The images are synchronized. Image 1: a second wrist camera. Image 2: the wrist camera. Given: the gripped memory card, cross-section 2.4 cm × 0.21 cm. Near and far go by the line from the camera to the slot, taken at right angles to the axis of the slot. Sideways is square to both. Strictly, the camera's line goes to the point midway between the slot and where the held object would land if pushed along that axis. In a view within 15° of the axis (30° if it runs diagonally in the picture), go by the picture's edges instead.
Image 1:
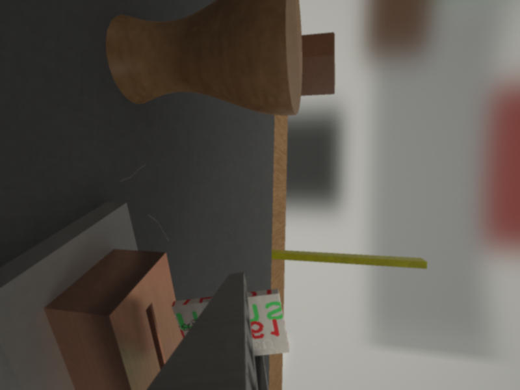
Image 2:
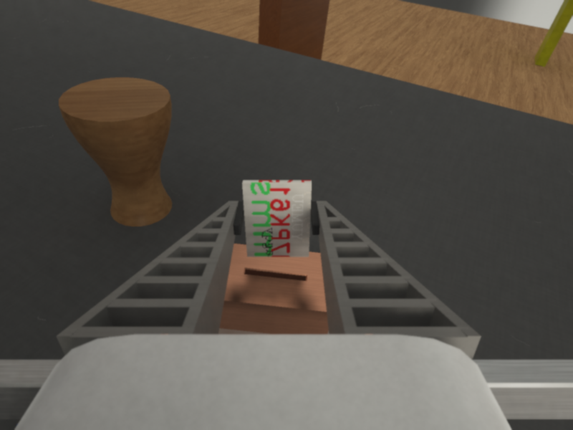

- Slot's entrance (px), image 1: (156, 339)
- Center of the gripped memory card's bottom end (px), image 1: (182, 333)
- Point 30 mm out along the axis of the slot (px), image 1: (251, 351)
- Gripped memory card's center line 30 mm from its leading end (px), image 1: (277, 322)
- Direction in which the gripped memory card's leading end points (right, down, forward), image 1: [-0.99, 0.14, 0.09]
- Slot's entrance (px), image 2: (275, 274)
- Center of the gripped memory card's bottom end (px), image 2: (278, 255)
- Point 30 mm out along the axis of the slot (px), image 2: (281, 218)
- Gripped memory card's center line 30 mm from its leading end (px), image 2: (277, 186)
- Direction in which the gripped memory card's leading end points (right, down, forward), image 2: [0.00, 0.87, 0.50]
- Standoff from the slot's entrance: 6.8 mm
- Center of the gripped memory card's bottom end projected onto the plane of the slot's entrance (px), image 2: (276, 267)
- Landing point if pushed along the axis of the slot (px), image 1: (162, 330)

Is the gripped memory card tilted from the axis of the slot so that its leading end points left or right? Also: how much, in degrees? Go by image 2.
Right, 5°

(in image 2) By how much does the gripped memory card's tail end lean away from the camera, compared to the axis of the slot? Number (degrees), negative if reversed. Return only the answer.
11

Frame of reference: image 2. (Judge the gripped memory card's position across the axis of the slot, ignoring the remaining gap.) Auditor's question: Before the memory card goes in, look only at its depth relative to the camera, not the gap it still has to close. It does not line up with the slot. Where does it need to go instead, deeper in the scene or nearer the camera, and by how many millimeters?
Nearer the camera, 3.8 mm

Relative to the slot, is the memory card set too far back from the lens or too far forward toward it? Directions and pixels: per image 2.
Too far back from the lens, 3.8 mm.

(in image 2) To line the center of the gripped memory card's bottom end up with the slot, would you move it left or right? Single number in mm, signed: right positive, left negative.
-0.3

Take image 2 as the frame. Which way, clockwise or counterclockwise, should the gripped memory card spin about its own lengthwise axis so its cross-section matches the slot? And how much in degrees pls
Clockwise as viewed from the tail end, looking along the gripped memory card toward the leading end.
Clockwise, 4°

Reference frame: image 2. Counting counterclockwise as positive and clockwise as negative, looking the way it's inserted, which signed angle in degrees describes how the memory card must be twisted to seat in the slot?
-4°

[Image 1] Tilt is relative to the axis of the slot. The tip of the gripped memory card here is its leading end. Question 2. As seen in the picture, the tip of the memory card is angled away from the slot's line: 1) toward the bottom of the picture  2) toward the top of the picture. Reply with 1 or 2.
1
